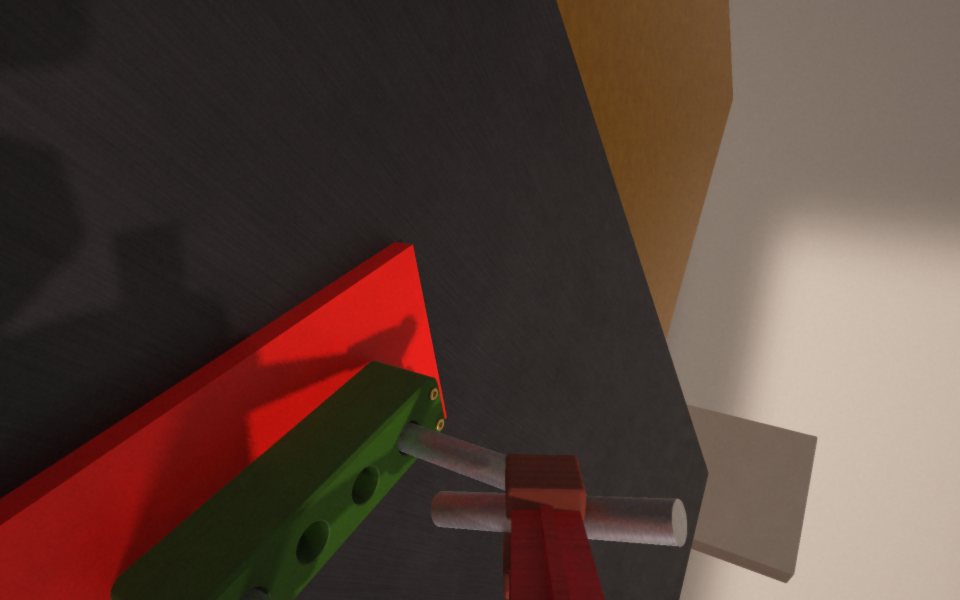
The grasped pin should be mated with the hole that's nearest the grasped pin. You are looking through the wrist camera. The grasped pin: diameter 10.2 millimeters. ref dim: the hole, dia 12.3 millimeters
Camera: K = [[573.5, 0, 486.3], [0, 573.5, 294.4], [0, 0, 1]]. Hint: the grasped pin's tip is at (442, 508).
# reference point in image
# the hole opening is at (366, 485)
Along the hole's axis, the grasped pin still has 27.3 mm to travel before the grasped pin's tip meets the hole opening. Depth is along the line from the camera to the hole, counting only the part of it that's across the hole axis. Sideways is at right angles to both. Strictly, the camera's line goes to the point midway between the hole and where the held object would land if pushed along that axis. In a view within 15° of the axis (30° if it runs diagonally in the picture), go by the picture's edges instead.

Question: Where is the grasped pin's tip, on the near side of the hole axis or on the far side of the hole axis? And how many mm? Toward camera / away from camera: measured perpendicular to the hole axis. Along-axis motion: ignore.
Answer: far side, 2.2 mm

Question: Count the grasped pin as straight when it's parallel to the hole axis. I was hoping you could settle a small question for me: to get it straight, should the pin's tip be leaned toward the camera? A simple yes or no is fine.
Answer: Yes

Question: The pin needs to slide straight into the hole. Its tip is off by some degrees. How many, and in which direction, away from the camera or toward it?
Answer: 14 degrees, away from the camera.

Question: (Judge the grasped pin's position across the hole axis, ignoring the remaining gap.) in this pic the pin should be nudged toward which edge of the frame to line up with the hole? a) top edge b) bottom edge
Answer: b
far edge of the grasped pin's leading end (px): (452, 512)
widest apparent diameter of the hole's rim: 41 px
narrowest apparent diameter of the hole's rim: 22 px
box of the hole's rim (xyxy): [352, 466, 379, 504]
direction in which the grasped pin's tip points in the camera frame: [-0.81, 0.17, 0.57]
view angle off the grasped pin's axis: 50°
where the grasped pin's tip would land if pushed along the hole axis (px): (373, 479)
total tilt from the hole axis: 20°
